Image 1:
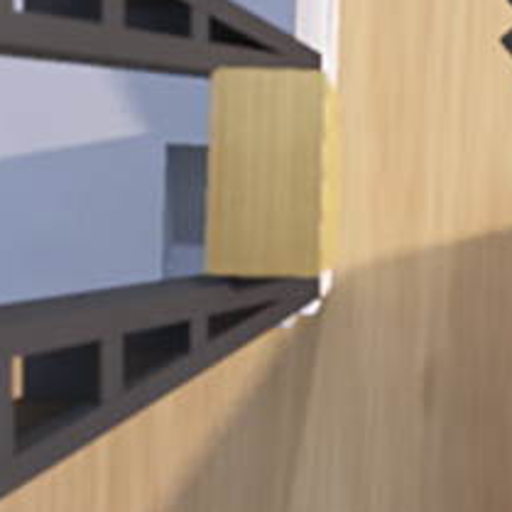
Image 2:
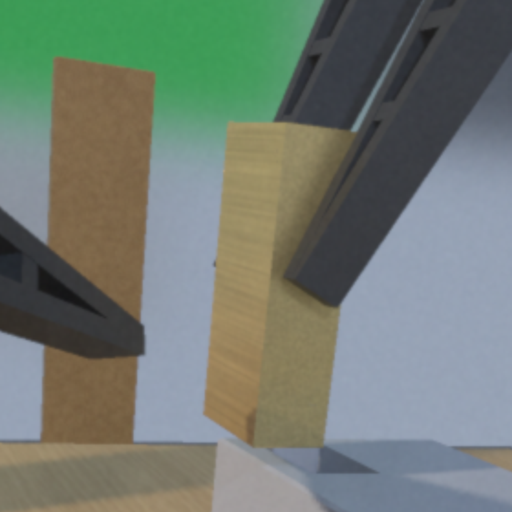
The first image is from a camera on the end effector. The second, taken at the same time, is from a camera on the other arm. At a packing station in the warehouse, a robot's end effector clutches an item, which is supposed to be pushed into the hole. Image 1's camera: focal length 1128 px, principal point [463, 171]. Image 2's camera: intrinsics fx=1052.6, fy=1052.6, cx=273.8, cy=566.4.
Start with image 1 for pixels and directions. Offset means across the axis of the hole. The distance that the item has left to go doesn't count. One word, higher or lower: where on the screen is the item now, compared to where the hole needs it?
higher

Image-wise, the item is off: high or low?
High

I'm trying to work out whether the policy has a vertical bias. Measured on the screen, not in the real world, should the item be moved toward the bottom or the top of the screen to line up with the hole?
Bottom

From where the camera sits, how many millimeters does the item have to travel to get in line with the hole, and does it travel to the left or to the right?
15.8 mm, to the left

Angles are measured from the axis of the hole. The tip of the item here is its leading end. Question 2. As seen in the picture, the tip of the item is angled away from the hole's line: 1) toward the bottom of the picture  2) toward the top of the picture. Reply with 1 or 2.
1

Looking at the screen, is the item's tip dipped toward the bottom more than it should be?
Yes
